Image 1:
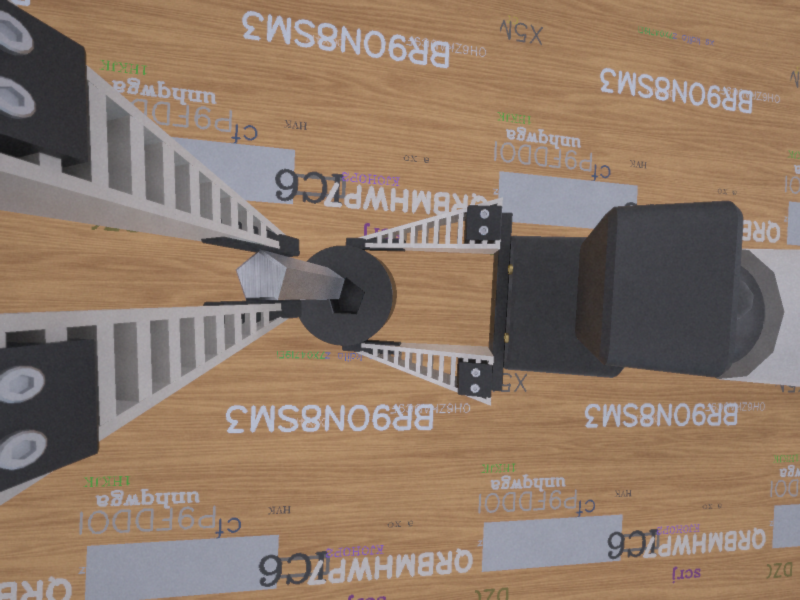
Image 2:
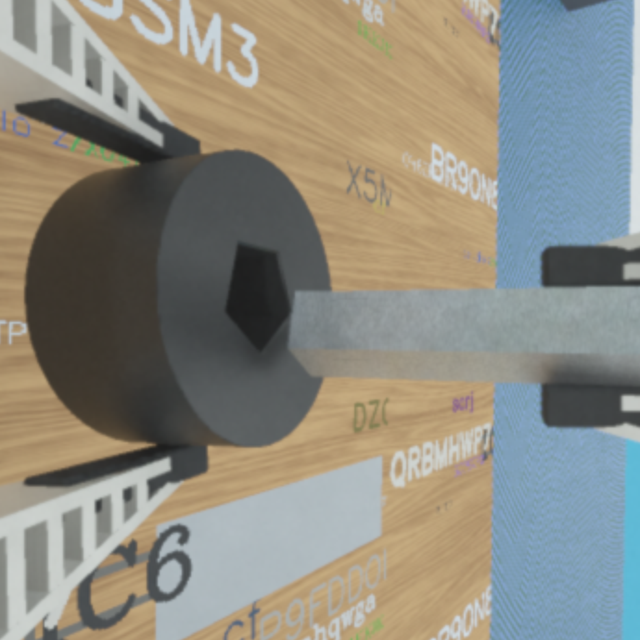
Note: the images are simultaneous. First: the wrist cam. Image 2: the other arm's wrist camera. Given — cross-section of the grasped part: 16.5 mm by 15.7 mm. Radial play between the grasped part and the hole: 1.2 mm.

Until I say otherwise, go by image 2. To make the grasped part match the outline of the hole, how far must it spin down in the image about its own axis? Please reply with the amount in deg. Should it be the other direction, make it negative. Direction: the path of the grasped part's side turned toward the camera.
-4

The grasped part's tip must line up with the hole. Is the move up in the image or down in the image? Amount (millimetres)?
Up, 6.6 mm

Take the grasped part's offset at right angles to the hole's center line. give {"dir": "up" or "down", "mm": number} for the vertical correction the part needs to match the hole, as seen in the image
{"dir": "up", "mm": 6.6}

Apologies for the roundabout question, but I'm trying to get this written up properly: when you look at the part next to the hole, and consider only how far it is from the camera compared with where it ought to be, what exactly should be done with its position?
Move it closer to the camera

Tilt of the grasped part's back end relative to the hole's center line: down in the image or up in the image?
Down

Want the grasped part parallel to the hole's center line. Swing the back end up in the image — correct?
Yes

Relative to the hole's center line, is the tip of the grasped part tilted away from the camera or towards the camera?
Towards

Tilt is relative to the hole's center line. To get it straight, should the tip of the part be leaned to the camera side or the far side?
Lean it 2° to the far side.
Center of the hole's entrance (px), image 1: (345, 297)
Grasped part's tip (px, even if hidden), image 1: (329, 285)
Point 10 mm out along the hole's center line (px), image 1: (340, 298)
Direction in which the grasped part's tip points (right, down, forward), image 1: [0.10, -0.01, 1.00]
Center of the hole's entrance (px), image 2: (261, 295)
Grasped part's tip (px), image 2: (305, 329)
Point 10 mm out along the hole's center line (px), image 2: (311, 292)
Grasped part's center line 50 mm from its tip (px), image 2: (587, 331)
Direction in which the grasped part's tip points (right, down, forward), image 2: [-0.95, -0.01, 0.30]
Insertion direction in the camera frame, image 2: [-0.94, 0.03, 0.34]
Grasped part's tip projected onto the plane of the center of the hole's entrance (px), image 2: (284, 330)
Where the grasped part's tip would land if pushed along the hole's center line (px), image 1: (331, 285)

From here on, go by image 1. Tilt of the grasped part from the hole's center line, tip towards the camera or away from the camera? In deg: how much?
Towards, 2 degrees
